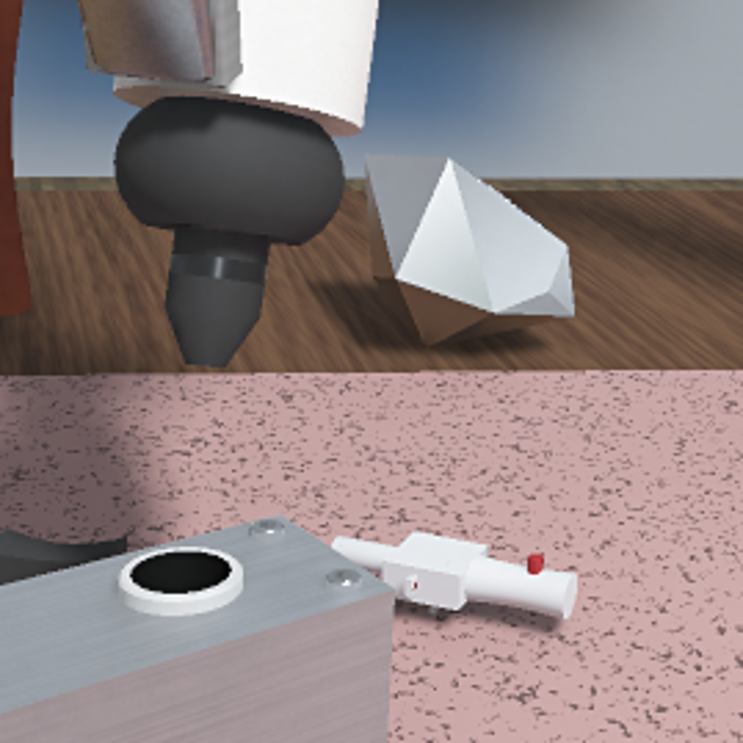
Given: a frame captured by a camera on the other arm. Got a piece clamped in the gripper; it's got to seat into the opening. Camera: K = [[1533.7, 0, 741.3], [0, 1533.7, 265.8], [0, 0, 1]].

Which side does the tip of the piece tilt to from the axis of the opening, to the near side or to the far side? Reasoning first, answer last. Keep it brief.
If it were straight, the piece would be seen about 71° from end-on
It's seen about 89° from end-on
Its tail end leans 89 - 71 = 18° to the far side, so its tip points to the near side
Final answer: near side

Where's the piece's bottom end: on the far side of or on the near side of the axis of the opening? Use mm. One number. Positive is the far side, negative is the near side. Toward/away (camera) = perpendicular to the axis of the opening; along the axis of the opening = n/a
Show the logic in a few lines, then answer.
Tip at (205, 365), opening at (181, 571)
Gap along the axis ≈ 29.6 mm
Pushed straight in, it lands at (202, 551)
Its miss has a component of 19.7 px to the far side
Scale that way ≈ 2.96 px/mm
Offset = 19.7 / 2.96 = 6.7 mm
Final answer: 6.7
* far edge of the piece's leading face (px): (204, 365)
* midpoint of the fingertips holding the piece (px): (234, 19)
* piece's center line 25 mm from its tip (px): (228, 197)
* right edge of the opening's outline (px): (231, 569)
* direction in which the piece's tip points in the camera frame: [-0.11, 0.99, -0.09]
